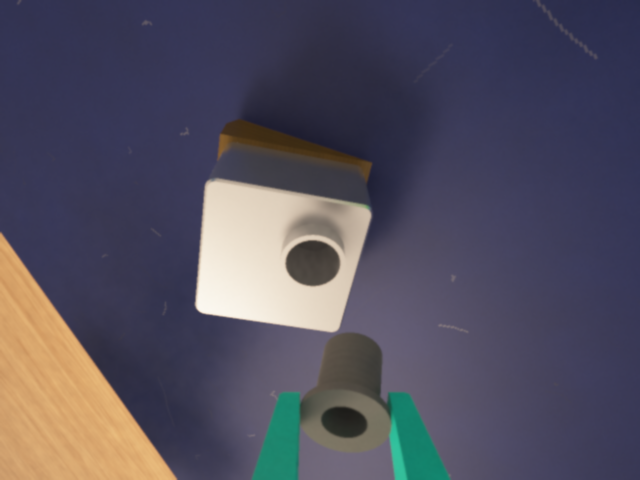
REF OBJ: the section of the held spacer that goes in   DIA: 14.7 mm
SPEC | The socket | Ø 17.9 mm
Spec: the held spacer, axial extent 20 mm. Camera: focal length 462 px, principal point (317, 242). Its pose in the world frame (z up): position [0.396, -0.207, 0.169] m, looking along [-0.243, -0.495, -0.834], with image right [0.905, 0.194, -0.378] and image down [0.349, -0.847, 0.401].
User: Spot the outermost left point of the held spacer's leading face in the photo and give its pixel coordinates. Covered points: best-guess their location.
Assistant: (323, 352)
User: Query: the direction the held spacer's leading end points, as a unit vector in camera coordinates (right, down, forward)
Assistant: [0.16, -0.50, 0.85]
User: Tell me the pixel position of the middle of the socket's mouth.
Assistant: (312, 263)
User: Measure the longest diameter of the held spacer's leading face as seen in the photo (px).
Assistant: 59 px
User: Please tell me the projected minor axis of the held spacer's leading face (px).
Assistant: 43 px
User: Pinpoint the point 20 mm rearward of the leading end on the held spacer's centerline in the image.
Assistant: (344, 421)
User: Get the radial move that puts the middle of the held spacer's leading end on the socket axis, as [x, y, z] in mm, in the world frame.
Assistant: [-9.4, -1.1, 4.0]
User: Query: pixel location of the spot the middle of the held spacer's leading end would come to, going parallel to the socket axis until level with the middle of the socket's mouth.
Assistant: (344, 266)
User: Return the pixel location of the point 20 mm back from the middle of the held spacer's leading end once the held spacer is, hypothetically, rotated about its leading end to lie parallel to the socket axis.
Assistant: (359, 422)
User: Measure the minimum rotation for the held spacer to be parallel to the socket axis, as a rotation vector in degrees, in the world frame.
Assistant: [-2, 9, 1]
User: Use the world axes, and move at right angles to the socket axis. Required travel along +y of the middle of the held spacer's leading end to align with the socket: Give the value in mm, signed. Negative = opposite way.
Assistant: -1
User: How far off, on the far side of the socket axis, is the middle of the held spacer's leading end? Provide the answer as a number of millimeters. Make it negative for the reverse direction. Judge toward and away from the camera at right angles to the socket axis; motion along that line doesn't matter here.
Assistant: 1
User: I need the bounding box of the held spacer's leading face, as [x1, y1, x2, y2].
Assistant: [323, 332, 382, 376]
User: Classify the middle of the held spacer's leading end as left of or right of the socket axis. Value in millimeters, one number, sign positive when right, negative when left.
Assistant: 10
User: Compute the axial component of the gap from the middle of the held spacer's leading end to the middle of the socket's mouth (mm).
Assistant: 40 mm
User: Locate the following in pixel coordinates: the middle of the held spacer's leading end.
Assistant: (352, 354)
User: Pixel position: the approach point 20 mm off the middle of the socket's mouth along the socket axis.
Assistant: (312, 301)
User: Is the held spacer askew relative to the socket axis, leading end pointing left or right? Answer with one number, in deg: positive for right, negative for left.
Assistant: 9
